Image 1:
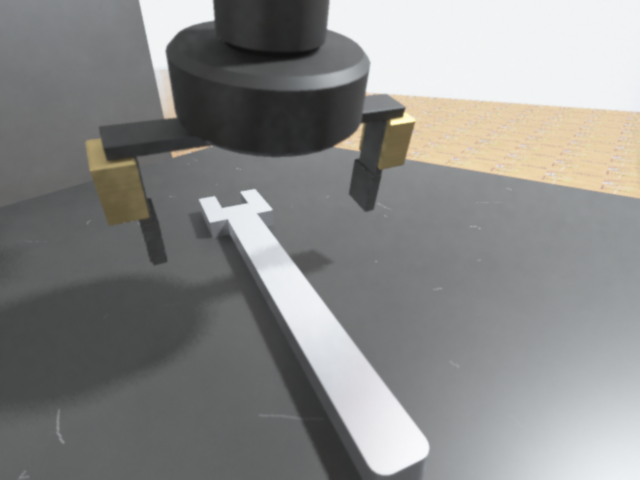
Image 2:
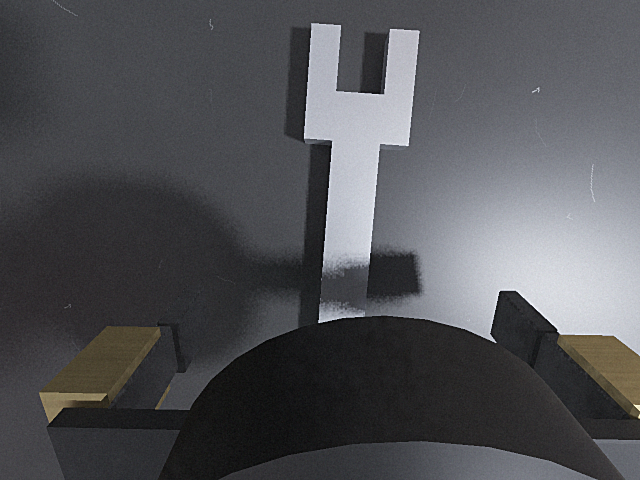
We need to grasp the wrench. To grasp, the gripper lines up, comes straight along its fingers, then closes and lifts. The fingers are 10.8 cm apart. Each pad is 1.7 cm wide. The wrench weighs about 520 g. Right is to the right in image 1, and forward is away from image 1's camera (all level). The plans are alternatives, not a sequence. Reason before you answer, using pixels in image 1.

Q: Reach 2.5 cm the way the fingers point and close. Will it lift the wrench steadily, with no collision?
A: Open fingertips: (172, 284) and (350, 235)
Their height above the table: 1.0 cm
Way in: clear.
The fingers overlap it by 0.4 cm from their tips.
Width at the pads: 2.0 cm
Once gripped, the pads press on it about 10° from head-on.
Weight: about 520 g
Center of mass: (270, 266)
The pads can hold that.
Answer: Yes.

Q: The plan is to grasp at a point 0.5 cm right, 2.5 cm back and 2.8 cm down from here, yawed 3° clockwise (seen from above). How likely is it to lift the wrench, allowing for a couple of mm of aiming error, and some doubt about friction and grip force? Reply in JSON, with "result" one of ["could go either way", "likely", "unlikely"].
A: Open fingertips: (167, 324) and (369, 267)
Their height above the table: 0.7 cm
Way in: clear.
The fingers overlap it by 0.8 cm from their tips.
Width at the pads: 2.0 cm
Once gripped, the pads press on it head-on.
Weight: about 520 g
Center of mass: (270, 266)
The pads can hold that.
Answer: {"result": "likely"}

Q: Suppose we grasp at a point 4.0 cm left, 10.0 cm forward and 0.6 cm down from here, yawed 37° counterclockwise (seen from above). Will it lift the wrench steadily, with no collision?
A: Open fingertips: (182, 200) and (269, 155)
Their height above the table: 2.9 cm
Way in: clear.
Between the pads: nothing. They close 1.5 cm short of it.
Answer: No.

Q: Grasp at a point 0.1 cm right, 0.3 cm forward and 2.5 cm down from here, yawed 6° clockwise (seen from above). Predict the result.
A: Open fingertips: (176, 282) and (361, 241)
Their height above the table: 0.9 cm
Way in: clear.
The fingers overlap it by 0.5 cm from their tips.
Width at the pads: 2.0 cm
Once gripped, the pads press on it about 5° from head-on.
Weight: about 520 g
Center of mass: (270, 266)
The pads can hold that.
Answer: It's held firmly, and lifts cleanly.

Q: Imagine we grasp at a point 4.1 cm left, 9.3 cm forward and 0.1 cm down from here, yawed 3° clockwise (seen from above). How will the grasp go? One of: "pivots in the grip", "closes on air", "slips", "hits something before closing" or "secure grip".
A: Open fingertips: (151, 183) and (296, 160)
Their height above the table: 3.4 cm
Way in: clear.
Between the pads: nothing. They close 2.0 cm short of it.
Answer: closes on air

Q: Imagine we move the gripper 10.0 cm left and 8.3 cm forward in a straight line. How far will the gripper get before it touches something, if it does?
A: Path of the gripper's tip: (269, 223) to (144, 177)
Height above the table: 3.4 cm to 3.4 cm
Nothing is in the way.
Answer: All the way

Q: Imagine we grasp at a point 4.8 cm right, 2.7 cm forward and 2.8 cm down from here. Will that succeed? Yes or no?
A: Open fingertips: (274, 266) and (422, 224)
Their height above the table: 0.6 cm
Way in: a finger hits the wrench at (279, 268).
Answer: No

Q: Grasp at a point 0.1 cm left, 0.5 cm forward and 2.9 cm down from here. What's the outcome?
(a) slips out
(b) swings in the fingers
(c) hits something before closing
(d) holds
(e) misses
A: Open fingertips: (176, 292) and (352, 242)
Their height above the table: 0.6 cm
Way in: clear.
The fingers overlap it by 0.9 cm from their tips.
Width at the pads: 2.0 cm
Once gripped, the pads press on it head-on.
Weight: about 520 g
Center of mass: (270, 266)
The pads can hold that.
Answer: d
